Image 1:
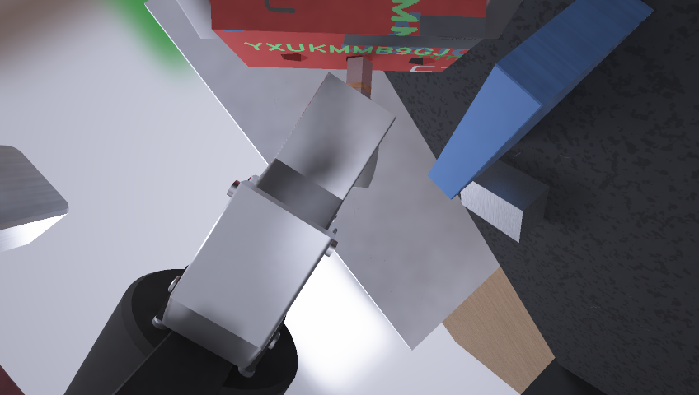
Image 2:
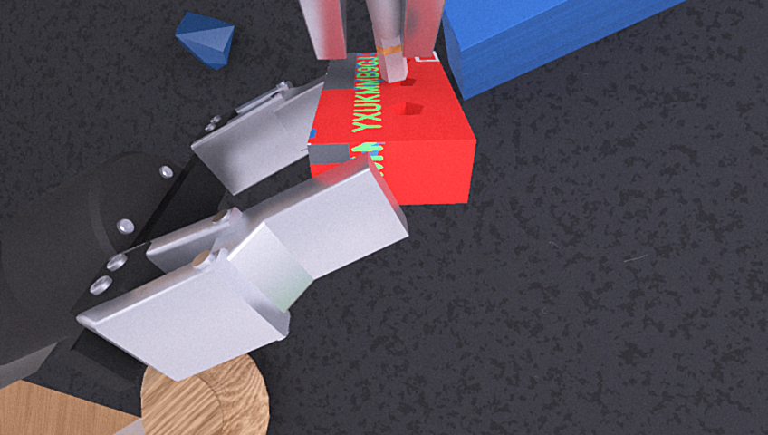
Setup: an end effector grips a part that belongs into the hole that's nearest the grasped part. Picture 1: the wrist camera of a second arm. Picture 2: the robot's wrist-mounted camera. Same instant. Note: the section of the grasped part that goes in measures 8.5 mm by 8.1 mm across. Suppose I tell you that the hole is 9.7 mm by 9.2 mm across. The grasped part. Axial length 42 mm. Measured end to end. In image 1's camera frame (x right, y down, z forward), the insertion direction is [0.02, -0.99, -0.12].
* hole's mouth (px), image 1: (358, 59)
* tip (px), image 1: (359, 61)
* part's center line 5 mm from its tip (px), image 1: (358, 76)
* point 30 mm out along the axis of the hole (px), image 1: (356, 148)
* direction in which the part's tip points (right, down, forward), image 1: [0.06, -1.00, 0.04]
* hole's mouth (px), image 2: (401, 81)
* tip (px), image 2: (395, 77)
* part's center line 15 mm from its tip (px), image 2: (387, 26)
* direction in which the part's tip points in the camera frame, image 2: [0.17, 0.74, 0.65]
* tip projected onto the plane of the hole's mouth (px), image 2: (395, 81)
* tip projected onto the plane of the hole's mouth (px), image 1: (359, 57)
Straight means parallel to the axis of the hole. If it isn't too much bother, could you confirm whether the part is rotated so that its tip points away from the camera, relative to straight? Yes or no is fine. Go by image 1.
Yes
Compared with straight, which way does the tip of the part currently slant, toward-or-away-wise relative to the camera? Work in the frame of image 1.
Away from the camera
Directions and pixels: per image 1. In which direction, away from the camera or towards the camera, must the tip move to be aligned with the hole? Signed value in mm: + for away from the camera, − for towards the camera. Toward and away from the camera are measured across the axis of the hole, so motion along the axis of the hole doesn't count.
+2
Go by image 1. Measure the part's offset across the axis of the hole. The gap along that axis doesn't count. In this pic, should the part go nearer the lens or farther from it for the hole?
Farther
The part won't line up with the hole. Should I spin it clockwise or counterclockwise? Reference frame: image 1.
Spin it 6° clockwise.
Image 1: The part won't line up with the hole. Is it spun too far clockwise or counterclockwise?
It's spun 6° too far counterclockwise.
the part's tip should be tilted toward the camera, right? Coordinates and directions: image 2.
yes
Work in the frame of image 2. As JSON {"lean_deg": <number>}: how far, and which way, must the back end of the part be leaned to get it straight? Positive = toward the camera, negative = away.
{"lean_deg": -3}
